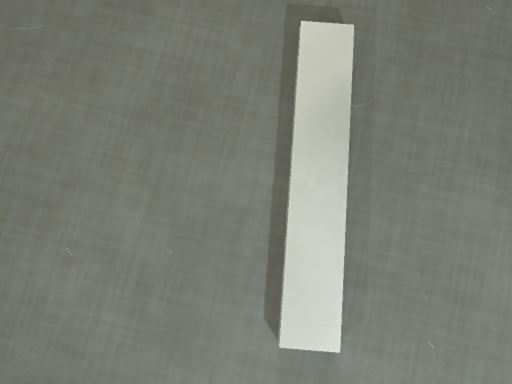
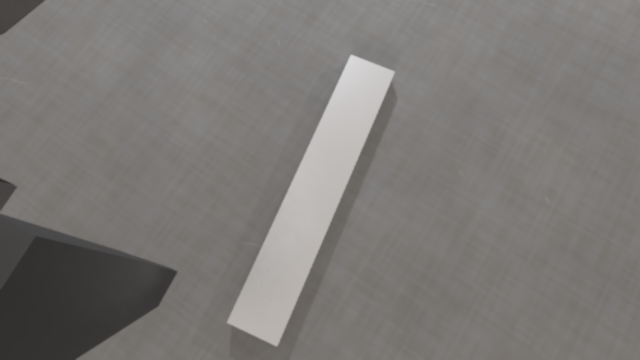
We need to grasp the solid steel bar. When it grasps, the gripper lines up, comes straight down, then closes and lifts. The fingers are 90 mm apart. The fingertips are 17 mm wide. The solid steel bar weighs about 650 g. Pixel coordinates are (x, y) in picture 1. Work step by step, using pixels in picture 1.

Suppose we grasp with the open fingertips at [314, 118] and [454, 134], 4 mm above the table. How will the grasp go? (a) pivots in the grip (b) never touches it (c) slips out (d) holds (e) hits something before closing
Way in: a finger hits the solid steel bar at [317, 101].
Answer: e
